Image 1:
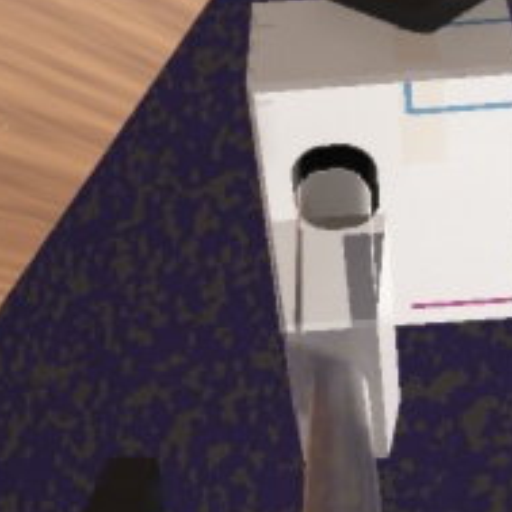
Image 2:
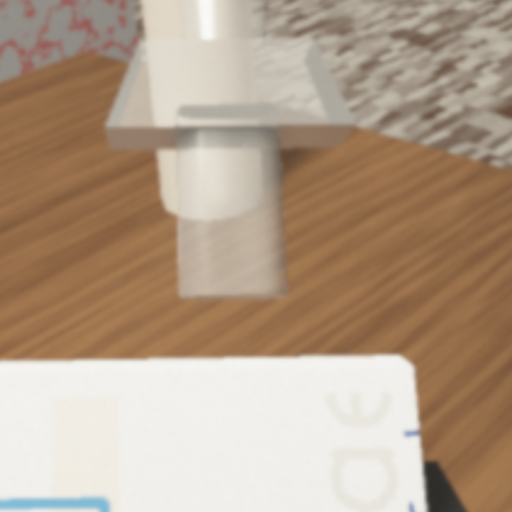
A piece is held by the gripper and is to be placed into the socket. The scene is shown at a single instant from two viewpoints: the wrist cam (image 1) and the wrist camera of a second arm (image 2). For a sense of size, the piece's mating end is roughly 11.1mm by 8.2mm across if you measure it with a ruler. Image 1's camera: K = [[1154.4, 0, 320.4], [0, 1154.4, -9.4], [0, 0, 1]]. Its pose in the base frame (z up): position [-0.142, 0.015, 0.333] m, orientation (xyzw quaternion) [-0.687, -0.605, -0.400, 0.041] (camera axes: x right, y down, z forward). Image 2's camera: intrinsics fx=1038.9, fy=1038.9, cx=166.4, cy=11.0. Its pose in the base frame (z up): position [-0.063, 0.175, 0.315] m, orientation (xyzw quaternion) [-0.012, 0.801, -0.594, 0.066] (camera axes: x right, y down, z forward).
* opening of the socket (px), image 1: (335, 187)
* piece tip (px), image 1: (334, 206)
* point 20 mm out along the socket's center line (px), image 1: (340, 311)
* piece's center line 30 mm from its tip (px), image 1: (340, 422)
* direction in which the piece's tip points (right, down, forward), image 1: [-0.01, -0.50, 0.87]
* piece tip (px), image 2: (233, 297)
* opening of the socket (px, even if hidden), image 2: (209, 362)
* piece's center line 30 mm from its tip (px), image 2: (224, 22)
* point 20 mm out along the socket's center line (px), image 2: (204, 166)
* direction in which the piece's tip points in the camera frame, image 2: [0.01, 0.94, -0.34]
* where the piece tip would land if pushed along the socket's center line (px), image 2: (235, 362)
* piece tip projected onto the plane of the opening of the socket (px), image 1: (333, 170)

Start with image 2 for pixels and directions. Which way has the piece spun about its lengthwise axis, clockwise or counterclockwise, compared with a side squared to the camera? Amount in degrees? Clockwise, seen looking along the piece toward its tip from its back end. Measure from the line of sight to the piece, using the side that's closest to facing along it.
counterclockwise, 4 deg

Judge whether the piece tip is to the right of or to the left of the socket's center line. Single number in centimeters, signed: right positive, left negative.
0.3

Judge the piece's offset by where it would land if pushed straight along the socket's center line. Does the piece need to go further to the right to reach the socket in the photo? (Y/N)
N

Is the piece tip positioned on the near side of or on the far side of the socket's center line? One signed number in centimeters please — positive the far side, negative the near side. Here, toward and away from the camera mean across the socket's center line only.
0.0

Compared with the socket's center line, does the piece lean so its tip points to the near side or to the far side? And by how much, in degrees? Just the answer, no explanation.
0 deg
